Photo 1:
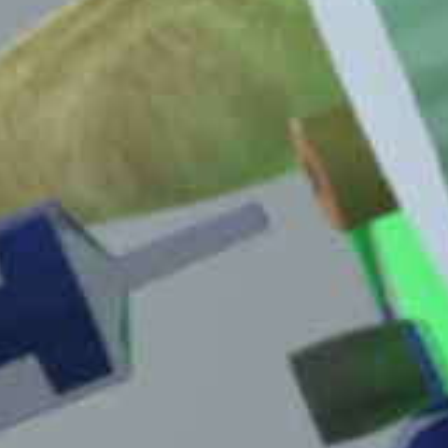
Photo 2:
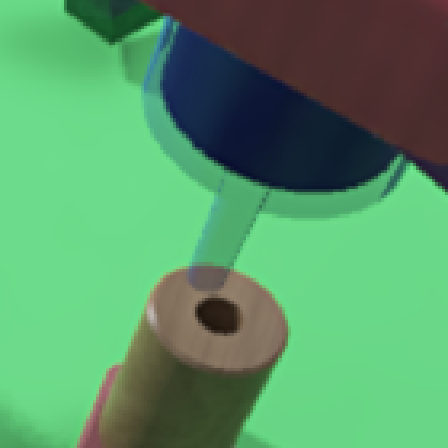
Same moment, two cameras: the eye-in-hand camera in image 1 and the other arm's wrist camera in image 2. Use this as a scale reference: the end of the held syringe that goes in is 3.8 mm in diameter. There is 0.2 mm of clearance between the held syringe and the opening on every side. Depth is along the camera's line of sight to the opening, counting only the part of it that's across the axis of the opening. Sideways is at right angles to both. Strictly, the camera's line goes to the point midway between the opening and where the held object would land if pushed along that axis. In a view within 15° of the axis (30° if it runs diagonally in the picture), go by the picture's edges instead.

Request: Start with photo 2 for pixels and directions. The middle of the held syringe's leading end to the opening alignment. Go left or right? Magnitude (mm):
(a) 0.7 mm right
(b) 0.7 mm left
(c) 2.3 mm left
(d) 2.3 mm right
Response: d

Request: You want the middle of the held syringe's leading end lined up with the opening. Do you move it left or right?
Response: right

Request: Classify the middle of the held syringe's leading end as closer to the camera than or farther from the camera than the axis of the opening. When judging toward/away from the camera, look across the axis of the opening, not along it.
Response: closer

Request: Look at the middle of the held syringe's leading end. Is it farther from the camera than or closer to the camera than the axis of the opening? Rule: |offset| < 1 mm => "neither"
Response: closer

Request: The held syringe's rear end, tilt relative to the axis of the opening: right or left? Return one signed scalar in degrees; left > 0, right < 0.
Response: 0.0
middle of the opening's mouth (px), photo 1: (314, 177)
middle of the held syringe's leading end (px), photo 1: (263, 215)
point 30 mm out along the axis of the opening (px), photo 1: (25, 300)
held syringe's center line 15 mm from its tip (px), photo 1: (120, 275)
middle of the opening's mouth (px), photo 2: (219, 315)
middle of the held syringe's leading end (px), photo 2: (204, 278)
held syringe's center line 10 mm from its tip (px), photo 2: (242, 193)
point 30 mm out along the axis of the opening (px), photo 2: (346, 43)
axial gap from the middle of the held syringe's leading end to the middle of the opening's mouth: 5.5 mm
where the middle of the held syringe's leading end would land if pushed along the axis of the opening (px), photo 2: (186, 321)
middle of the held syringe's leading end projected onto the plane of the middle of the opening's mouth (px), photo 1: (316, 192)

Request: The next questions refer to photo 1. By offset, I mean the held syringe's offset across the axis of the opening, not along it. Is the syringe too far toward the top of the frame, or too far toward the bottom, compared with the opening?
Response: Too far toward the bottom

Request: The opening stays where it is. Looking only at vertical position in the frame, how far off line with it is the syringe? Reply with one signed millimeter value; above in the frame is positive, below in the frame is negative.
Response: -1.4 mm
